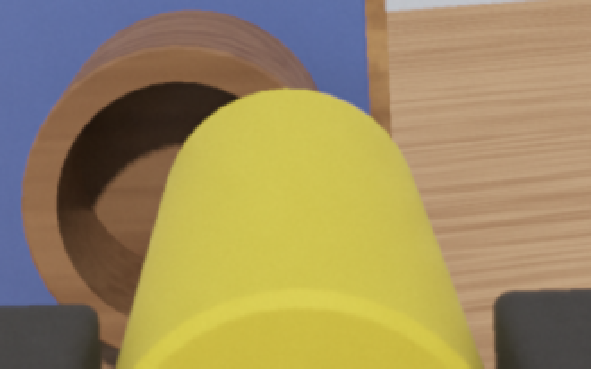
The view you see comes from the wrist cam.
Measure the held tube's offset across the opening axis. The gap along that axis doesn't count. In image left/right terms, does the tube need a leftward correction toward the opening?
Yes

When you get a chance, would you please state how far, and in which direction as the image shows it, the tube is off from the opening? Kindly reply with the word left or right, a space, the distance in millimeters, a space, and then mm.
right 12.1 mm

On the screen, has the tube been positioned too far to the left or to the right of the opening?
It has been positioned too far to the right.

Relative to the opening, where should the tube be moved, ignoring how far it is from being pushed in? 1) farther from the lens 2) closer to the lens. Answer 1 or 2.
1

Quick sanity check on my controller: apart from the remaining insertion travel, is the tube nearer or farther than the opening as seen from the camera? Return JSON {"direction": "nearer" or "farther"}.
{"direction": "nearer"}

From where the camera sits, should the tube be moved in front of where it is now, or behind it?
behind
